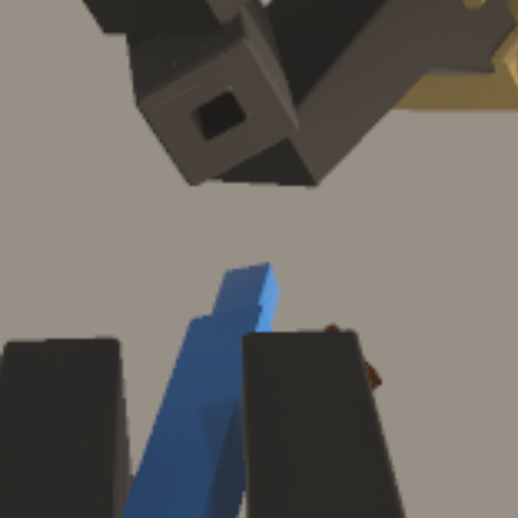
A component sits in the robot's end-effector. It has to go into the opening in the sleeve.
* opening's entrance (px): [218, 116]
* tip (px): [252, 281]
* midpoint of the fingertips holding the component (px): [186, 435]
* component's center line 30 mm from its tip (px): [197, 461]
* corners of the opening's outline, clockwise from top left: [187, 113], [230, 89], [248, 119], [206, 142]
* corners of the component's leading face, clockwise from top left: [224, 270], [270, 261], [280, 293], [234, 302]
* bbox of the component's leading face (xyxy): [224, 261, 280, 302]
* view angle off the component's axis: 28.5°
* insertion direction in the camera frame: [-0.11, -0.64, 0.76]
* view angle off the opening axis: 27.5°
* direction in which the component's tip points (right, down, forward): [0.15, -0.57, 0.81]
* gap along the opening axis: 0.0290 m
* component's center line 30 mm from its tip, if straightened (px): [295, 489]
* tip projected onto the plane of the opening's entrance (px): [221, 130]
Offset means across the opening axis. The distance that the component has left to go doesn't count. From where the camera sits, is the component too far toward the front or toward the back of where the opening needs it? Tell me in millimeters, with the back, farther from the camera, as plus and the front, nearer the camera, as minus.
+1.7 mm
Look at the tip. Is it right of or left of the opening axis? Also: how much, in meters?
0.0000 m
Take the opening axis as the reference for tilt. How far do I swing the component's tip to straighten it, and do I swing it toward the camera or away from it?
7.4°, toward the camera
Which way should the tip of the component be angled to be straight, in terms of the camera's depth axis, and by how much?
Toward the camera, 7.4°
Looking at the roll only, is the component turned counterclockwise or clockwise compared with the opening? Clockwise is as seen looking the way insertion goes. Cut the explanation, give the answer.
clockwise
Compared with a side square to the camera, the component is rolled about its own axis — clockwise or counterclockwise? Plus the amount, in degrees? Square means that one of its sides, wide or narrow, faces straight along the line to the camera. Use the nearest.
counterclockwise, 31.6°
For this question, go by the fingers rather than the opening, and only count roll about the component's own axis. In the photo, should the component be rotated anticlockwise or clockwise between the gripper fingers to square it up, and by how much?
It should be rotated 15.1° clockwise between the fingers.
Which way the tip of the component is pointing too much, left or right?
It points too much to the right.
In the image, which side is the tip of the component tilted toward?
Right
